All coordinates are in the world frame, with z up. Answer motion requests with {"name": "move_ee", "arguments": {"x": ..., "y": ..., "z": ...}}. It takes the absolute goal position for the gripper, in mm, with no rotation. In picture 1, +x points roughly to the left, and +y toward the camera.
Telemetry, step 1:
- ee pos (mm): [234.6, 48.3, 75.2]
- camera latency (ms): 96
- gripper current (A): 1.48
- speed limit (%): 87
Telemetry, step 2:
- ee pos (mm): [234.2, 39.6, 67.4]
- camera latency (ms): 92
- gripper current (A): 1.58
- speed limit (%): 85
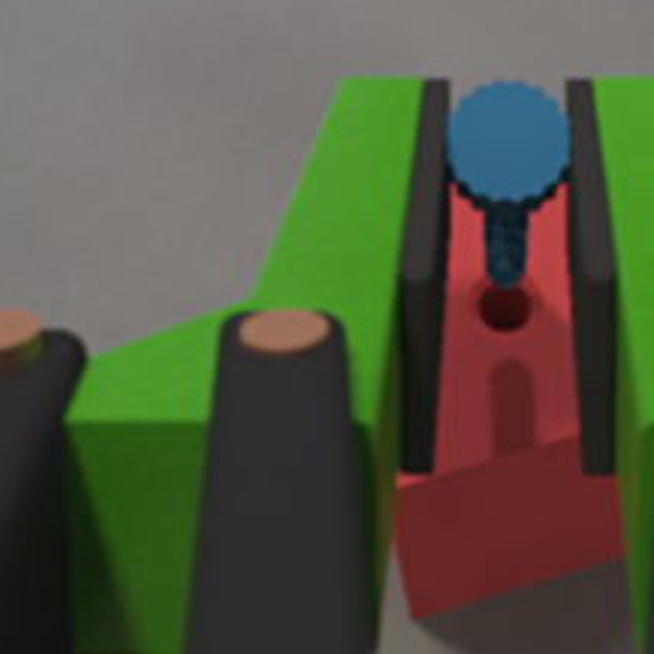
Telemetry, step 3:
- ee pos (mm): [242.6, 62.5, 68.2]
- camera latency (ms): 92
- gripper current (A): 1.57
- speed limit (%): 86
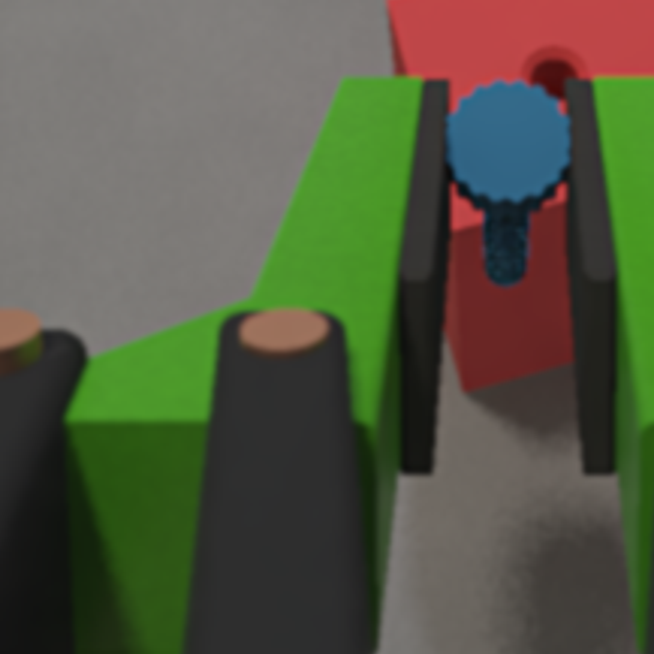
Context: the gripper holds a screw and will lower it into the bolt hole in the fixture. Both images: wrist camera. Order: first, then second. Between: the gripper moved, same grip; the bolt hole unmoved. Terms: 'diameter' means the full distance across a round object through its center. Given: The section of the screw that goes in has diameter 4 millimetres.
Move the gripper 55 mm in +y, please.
{"name": "move_ee", "arguments": {"x": 242.6, "y": 117.5, "z": 68.2}}
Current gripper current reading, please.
1.57 A
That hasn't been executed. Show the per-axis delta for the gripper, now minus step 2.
[8.4, 22.9, 0.8]
